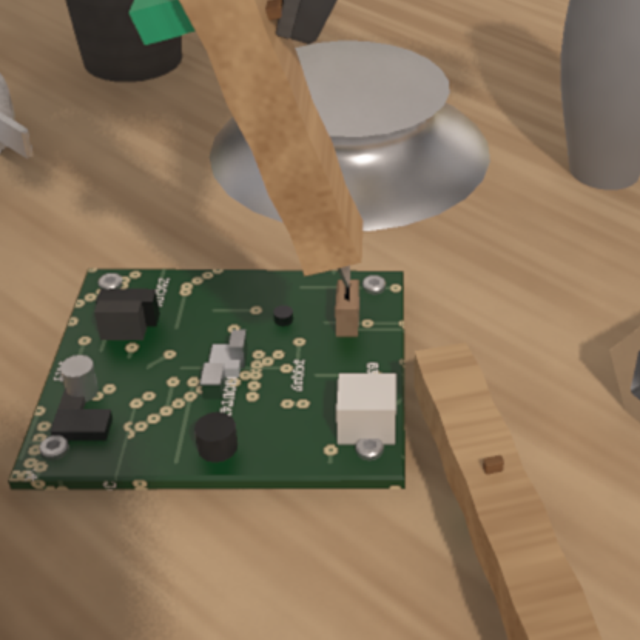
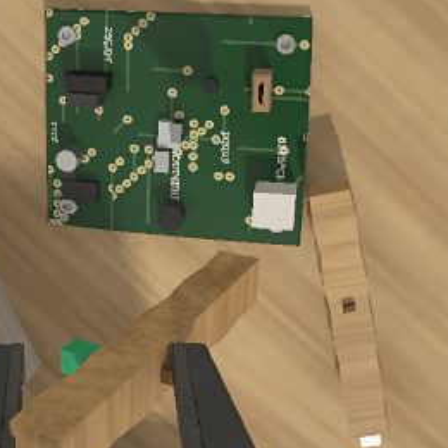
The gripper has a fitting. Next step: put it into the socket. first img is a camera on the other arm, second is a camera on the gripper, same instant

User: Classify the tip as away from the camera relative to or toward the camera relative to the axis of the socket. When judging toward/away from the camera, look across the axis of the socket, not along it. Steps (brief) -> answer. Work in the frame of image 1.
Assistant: Image 1: tip at (347, 278), socket at (347, 292)
Image 2: tip at (249, 265), socket at (260, 93)
Let g be the gap along the axis, d the offset away from image 1's camera, and s the offset to the right in image 1
s ≈ 0.1 mm
In image 1 it looks 2.0 mm out along the axis: 0.77 g + 0.64 d = 2.0
In image 2 it looks 30.1 mm out along the axis: 0.23 g - 0.91 d - 0.36 s = 30.1
Solving: g = 24.9 mm, d = -26.8 mm
Answer: toward
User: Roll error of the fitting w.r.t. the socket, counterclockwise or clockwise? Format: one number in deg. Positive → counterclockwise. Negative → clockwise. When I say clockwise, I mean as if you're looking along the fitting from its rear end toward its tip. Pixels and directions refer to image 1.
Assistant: 0
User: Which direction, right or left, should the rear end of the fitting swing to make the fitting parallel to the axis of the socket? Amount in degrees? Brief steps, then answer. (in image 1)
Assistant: Tip at (347, 278)
30 mm back along its center line: (269, 93)
If it were straight, that would be at (342, 82)
The difference has a component of 73.9 px left
At about 8.43 px/mm, that's 73.9 / 8.43 = 8.8 mm
Its rear end leans asin(8.8 / 30) = 17° that way, so its tip points right
Answer: right, 17 degrees
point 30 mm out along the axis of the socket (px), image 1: (343, 143)
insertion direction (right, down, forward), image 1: [-0.04, 0.78, 0.62]
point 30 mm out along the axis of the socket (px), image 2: (246, 131)
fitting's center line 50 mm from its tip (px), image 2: (103, 399)
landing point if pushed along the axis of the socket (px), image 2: (261, 218)
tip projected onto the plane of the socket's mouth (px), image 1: (350, 405)
